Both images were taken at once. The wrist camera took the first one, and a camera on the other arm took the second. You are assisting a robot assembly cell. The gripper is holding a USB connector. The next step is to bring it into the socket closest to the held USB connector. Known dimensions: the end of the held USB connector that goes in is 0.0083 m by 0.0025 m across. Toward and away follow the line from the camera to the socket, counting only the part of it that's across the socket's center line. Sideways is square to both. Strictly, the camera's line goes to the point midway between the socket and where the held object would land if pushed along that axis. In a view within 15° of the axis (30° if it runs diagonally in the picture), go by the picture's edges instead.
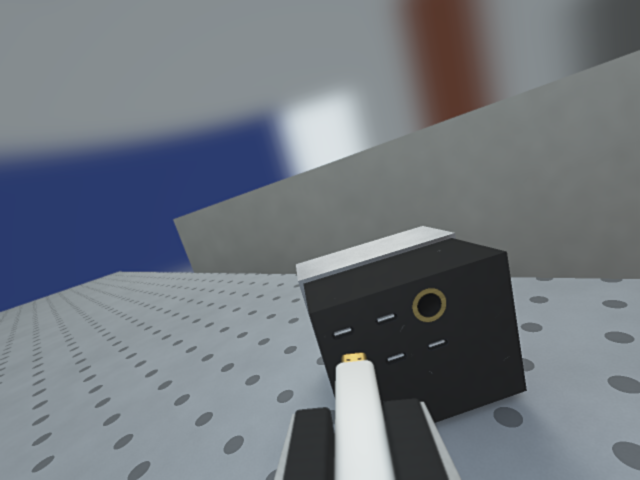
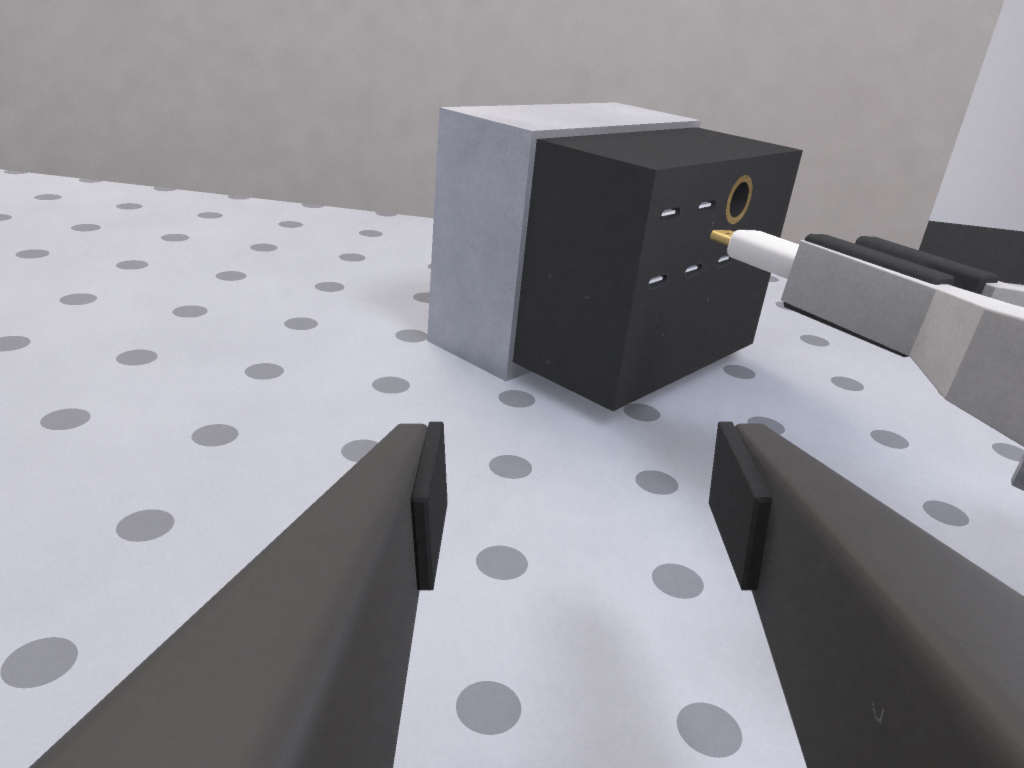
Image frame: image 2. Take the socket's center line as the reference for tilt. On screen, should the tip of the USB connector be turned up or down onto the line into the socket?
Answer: down

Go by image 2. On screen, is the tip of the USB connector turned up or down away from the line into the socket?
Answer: up

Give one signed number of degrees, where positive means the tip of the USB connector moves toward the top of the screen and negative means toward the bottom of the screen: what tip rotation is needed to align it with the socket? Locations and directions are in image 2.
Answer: -3

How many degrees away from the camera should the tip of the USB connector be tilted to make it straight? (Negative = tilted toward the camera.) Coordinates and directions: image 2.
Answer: -10°

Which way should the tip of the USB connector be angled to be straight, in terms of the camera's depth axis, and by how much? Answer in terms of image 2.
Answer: Toward the camera, 10°

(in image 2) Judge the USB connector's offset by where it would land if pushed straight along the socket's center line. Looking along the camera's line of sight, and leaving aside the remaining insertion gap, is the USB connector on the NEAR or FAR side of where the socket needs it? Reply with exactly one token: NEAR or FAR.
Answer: FAR

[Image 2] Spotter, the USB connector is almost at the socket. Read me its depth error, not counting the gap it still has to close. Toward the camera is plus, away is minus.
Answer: -1 mm

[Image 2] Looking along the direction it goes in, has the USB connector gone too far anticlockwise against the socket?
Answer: No

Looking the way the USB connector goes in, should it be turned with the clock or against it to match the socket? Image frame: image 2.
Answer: Against it

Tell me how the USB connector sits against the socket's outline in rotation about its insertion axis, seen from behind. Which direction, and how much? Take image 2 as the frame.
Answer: Clockwise, 6 degrees

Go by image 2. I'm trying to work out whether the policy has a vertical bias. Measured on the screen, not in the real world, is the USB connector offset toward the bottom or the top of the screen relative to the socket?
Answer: Bottom

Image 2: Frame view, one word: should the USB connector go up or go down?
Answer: up
